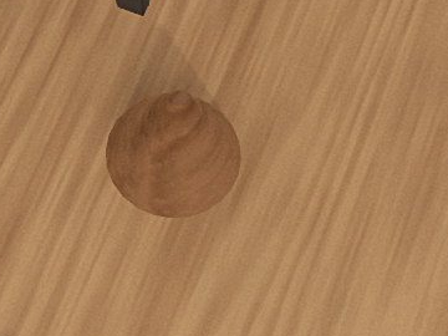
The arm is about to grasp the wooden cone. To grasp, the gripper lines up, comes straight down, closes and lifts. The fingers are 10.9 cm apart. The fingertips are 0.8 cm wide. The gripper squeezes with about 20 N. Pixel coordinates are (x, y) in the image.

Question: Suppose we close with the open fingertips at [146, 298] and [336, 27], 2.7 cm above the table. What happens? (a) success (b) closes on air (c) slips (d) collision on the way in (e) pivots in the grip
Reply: b
